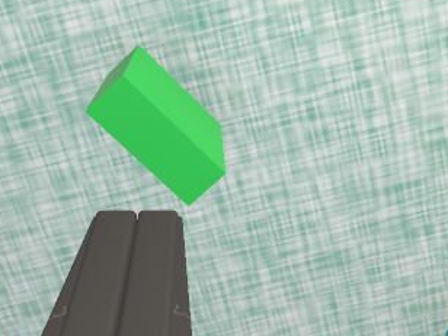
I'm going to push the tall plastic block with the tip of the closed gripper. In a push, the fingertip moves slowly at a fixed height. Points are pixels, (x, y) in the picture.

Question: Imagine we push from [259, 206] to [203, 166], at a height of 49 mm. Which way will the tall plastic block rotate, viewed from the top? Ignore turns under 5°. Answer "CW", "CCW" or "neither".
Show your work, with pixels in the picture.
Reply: In the picture, it goes mostly left.
The center of mass is at [161, 119]. Projected to the push's height, it's at [158, 133].
The push's line passes through the center of mass.
Pushing left, through the center of mass, slides it with almost no turn.
Answer: neither
